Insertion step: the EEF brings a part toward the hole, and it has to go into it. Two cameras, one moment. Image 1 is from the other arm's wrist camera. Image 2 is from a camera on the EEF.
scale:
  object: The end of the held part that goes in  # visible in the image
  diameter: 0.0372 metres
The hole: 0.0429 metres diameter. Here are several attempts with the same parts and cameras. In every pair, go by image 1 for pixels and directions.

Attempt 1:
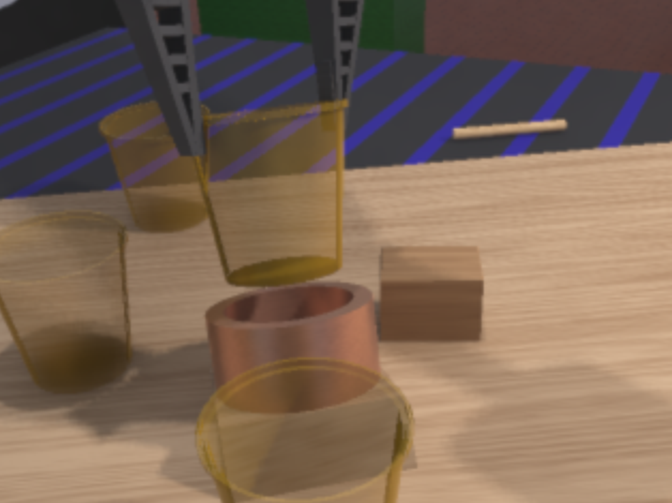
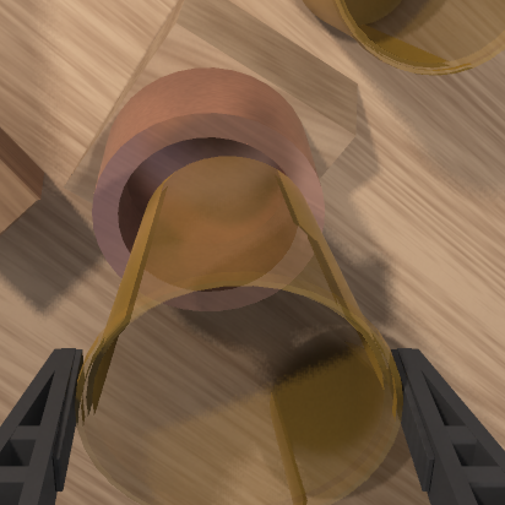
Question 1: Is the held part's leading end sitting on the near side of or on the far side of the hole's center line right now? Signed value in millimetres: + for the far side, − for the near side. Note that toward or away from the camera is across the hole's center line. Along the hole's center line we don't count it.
-6.0
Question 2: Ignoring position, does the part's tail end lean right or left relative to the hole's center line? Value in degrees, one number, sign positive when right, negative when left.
0
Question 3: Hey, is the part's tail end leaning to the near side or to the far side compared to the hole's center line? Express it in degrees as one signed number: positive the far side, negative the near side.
0
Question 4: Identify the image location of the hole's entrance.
(288,303)
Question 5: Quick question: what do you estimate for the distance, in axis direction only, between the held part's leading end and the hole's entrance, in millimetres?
11.8 mm

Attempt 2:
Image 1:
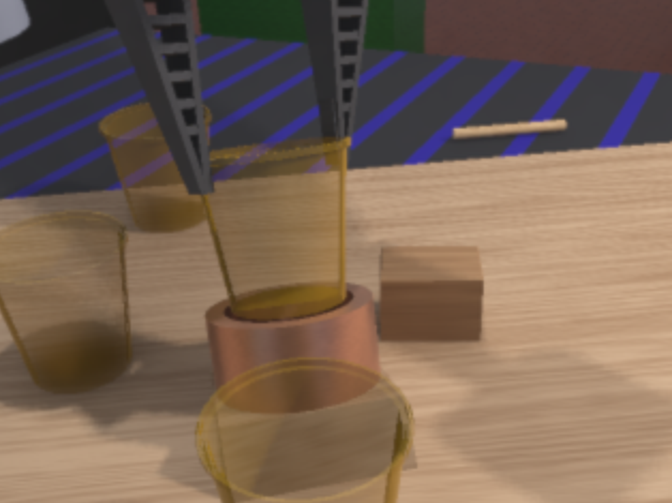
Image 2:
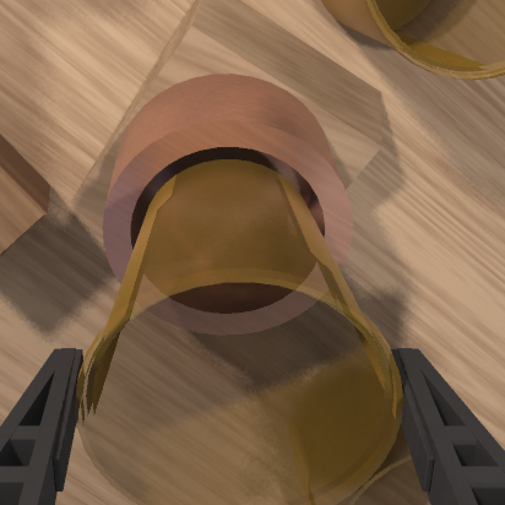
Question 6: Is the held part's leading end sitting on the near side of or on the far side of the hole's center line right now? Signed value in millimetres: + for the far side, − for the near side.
0.0
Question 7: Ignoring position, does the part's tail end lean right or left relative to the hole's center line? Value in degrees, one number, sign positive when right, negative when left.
0
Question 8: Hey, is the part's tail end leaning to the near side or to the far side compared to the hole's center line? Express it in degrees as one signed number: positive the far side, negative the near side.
0
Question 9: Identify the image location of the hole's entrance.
(288,303)
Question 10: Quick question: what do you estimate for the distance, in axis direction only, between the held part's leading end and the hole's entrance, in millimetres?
0.2 mm
